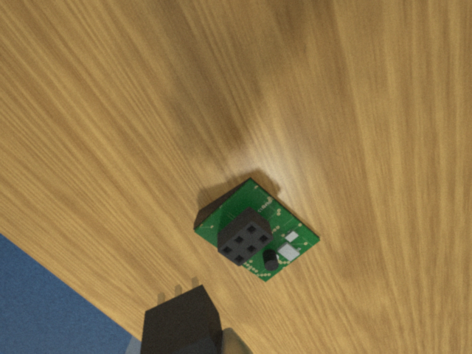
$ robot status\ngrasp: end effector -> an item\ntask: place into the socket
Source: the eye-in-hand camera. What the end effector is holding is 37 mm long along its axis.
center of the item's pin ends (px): [182, 293]
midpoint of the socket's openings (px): [245, 244]
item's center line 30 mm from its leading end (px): [184, 350]
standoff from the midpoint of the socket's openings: 12.8 mm
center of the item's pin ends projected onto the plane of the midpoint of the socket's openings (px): [184, 272]
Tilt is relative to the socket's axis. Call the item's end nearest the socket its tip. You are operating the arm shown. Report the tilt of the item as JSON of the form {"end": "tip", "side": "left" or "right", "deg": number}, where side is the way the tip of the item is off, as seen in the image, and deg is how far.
{"end": "tip", "side": "left", "deg": 7.1}
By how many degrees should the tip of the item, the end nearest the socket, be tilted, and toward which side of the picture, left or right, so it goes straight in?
7.1° to the right
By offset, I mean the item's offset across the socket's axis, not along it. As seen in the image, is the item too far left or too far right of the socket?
Too far left
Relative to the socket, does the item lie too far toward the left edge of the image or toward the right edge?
It lies too far toward the left edge.
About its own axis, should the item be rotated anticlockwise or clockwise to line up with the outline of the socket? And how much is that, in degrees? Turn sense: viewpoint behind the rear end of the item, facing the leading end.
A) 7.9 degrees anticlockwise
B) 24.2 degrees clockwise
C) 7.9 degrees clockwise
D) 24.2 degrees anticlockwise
D
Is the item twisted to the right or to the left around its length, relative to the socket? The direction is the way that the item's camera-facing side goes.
right
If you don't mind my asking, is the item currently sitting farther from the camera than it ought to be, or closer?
farther
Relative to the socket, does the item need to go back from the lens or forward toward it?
Forward toward the lens, 16.2 mm.
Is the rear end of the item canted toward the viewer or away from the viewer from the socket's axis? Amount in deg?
toward, 8.7 degrees
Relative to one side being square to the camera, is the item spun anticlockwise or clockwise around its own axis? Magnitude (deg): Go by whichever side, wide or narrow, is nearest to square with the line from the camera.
anticlockwise, 23.6 degrees
